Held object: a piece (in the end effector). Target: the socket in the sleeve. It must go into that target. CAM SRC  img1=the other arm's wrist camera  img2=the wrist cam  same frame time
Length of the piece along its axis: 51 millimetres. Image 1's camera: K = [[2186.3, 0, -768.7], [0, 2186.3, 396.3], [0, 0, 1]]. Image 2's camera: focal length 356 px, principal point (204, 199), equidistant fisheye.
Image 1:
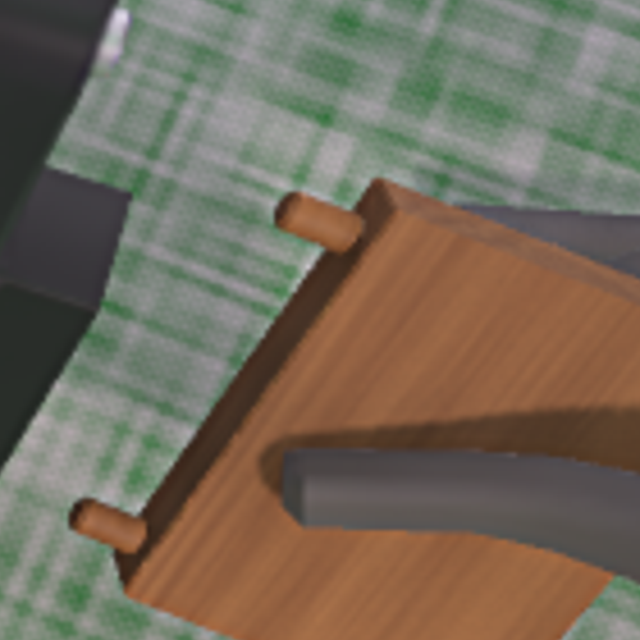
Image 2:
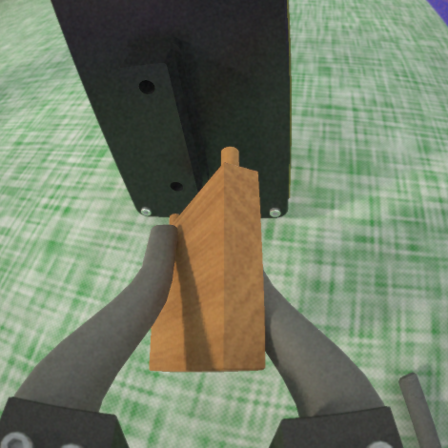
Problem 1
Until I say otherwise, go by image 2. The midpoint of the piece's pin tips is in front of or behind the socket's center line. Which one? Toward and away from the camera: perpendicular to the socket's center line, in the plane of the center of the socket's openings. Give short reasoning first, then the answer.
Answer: Image 2: leading end at (198, 188), socket at (163, 142)
Image 1: leading end at (174, 366), socket at (32, 390)
Let g be the gap along the axis, d the offset away from image 2's camera, and s the offset to the right in image 2
s ≈ 13.8 mm
In image 2 it looks 9.3 mm out along the axis: 0.68 g + 0.73 d - 0.07 s = 9.3
In image 1 it looks 12.5 mm out along the axis: 0.99 g - 0.06 d - 0.09 s = 12.5
Solving: g = 13.9 mm, d = 1.1 mm
Answer: behind
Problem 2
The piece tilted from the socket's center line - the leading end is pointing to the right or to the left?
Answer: left
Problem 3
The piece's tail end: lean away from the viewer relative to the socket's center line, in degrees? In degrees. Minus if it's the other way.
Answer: 10
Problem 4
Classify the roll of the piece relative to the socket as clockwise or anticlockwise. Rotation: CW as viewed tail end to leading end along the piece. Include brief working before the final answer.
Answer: Across its leading end, its midline runs from (192, 186) to (205, 189)
Matched to the socket, that would run from (191, 188) to (205, 187)
So it's rolled about 33° clockwise
Answer: clockwise
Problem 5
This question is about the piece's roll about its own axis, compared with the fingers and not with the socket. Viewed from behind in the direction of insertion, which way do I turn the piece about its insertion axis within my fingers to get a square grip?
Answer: Anticlockwise
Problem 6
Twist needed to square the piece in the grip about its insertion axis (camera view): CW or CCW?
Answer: CCW
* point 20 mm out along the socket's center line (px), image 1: (230, 456)
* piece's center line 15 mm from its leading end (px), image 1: (304, 418)
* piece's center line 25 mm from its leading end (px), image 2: (195, 271)
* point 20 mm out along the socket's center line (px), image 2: (147, 189)
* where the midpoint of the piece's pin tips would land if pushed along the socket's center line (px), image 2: (205, 155)
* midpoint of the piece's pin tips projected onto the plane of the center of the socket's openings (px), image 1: (43, 324)
